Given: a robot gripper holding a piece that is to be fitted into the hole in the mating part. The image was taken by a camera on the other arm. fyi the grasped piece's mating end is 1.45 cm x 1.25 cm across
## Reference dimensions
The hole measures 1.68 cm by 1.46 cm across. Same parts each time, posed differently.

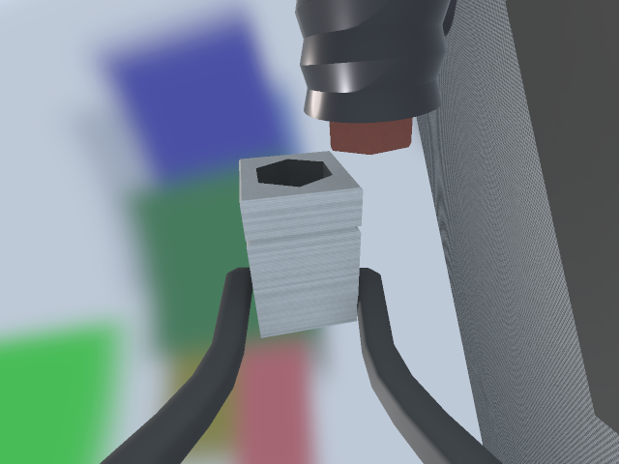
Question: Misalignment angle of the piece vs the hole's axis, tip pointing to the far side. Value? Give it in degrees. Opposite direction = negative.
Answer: -2
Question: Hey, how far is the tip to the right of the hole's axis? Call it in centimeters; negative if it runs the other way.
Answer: 1.42
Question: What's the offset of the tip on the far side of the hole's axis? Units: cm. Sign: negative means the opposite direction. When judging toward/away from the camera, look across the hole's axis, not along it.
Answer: -0.80
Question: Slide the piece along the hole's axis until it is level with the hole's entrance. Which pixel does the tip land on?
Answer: (367, 185)
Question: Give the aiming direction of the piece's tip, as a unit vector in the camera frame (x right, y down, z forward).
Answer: [0.08, 0.88, 0.46]

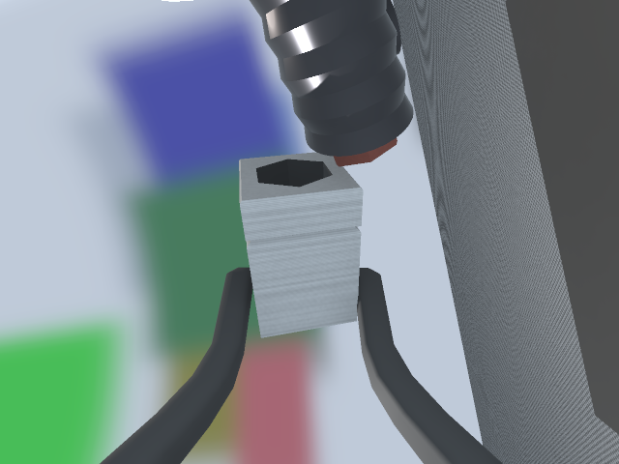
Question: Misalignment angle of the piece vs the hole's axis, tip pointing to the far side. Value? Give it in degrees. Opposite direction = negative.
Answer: 4
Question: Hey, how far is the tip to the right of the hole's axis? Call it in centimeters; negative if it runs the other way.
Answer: 1.46
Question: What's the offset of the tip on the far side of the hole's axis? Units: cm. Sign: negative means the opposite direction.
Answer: 0.38
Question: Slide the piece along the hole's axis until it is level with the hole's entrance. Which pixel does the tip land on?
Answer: (363, 164)
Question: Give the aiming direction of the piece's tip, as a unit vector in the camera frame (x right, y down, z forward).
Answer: [0.36, 0.78, 0.51]

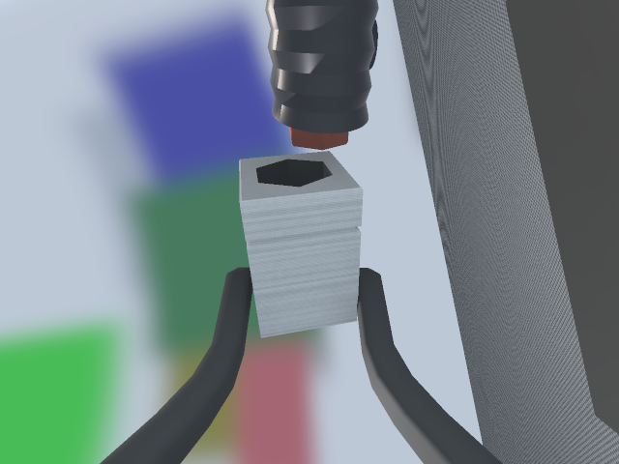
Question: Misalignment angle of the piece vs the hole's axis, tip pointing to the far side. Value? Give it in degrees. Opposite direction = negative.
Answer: 2
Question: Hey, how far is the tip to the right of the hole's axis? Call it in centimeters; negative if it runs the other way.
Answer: 0.57
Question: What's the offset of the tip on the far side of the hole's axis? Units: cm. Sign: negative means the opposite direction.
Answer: 1.22
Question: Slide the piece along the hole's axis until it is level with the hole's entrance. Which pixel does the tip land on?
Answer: (318, 152)
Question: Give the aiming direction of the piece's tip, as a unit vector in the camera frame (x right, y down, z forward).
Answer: [0.00, 0.85, 0.53]

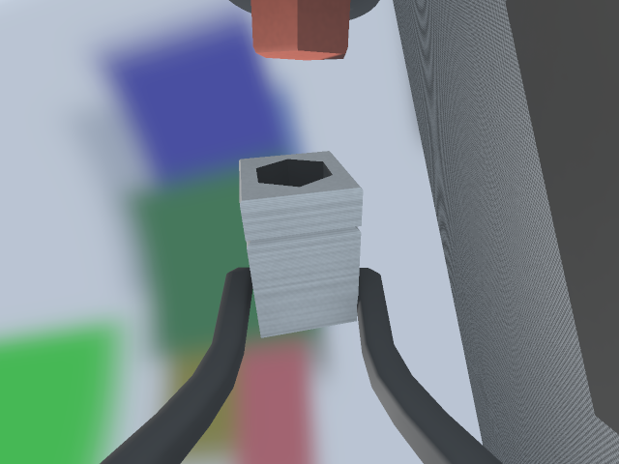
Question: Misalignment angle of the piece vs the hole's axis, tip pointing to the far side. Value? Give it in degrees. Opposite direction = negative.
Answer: -7
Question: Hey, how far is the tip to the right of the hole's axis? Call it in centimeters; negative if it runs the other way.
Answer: 0.27
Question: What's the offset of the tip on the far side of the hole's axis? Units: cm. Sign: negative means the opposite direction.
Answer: -1.08
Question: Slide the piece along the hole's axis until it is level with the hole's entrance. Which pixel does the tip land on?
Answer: (308, 192)
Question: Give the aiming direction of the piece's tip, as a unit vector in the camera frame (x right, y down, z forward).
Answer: [-0.02, 0.92, 0.39]

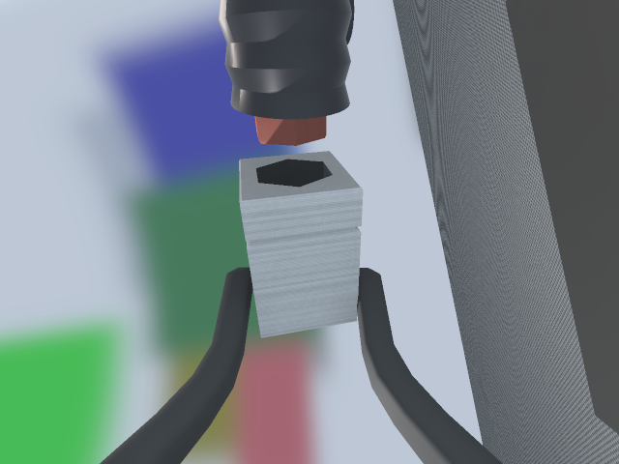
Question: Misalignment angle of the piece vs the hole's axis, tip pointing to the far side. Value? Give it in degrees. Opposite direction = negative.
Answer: 0
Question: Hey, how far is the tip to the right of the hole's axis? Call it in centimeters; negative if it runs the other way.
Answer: 0.00
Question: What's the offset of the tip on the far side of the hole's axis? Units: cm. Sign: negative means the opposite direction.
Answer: 0.00
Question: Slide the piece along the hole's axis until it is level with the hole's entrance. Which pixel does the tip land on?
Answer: (292, 171)
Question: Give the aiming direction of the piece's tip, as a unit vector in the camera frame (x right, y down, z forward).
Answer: [0.03, 0.87, 0.50]

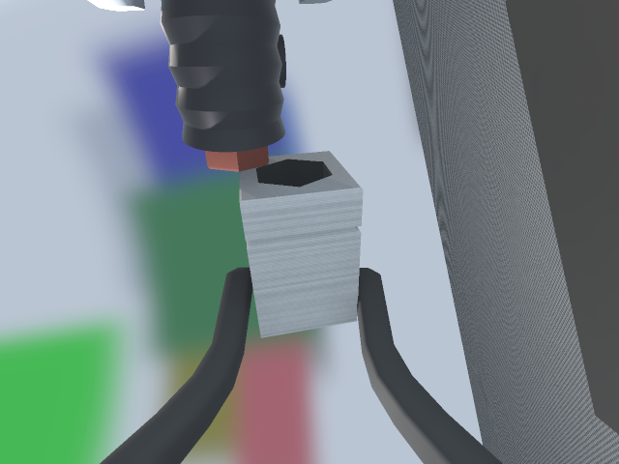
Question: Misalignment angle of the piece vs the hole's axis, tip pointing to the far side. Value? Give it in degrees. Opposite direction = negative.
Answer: -2
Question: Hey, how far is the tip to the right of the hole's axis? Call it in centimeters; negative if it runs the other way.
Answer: -1.10
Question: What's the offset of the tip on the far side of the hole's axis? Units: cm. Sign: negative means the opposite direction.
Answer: 0.73
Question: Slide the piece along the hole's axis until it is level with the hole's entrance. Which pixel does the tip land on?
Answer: (239, 164)
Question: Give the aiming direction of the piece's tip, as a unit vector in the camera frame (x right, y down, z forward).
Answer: [0.01, 0.89, 0.46]

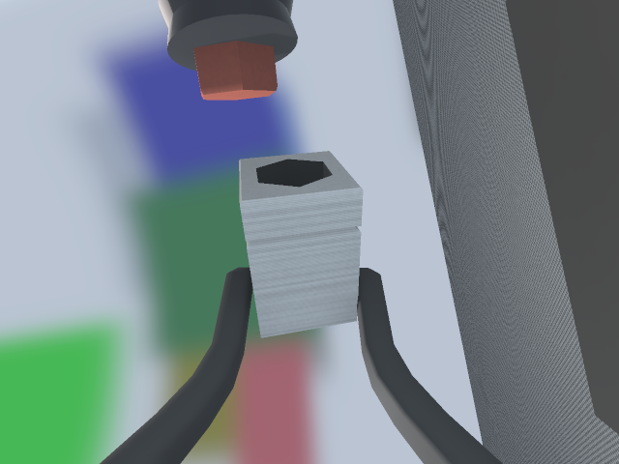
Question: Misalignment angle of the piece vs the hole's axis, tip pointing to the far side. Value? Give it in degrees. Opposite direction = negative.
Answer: -14
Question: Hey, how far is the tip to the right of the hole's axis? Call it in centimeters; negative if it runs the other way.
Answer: -0.86
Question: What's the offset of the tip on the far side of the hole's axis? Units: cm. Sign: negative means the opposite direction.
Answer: -0.10
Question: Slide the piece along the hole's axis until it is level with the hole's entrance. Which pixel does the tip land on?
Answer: (250, 176)
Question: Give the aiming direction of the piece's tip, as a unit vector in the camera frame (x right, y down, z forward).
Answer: [0.09, 0.96, 0.28]

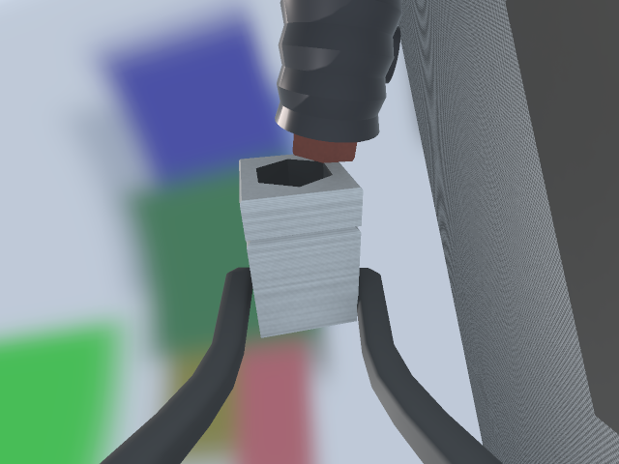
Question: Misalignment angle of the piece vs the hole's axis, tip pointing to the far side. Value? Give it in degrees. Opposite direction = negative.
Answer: -2
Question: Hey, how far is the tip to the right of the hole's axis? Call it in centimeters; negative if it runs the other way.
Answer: 0.64
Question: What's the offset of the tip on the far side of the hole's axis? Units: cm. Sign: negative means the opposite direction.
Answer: 0.41
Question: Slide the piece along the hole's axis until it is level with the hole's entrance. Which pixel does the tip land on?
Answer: (323, 163)
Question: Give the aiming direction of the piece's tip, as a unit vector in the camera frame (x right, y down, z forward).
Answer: [-0.10, 0.88, 0.47]
